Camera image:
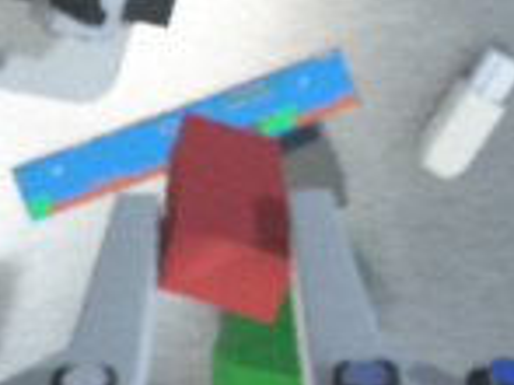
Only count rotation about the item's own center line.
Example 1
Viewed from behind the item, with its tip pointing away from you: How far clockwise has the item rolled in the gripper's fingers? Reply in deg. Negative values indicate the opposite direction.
+19
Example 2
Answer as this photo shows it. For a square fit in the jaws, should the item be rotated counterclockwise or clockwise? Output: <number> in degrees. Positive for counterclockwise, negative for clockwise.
+19
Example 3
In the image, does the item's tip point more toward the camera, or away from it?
away
